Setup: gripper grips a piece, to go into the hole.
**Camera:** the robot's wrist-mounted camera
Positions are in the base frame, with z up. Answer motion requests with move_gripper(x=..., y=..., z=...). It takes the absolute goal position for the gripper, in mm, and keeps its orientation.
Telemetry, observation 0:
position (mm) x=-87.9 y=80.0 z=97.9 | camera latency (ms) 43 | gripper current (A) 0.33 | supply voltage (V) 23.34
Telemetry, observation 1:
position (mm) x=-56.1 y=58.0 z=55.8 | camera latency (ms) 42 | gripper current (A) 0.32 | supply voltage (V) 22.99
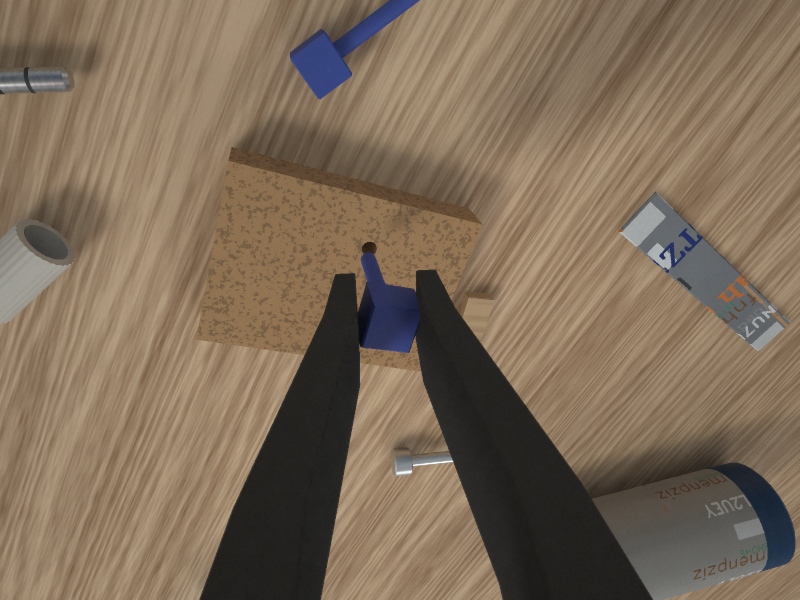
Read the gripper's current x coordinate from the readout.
-56.1
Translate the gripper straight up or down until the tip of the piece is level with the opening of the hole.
move_gripper(x=-56.1, y=58.0, z=45.0)
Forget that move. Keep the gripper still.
move_gripper(x=-56.1, y=58.0, z=55.8)
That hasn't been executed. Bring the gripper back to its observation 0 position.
move_gripper(x=-87.9, y=80.0, z=97.9)
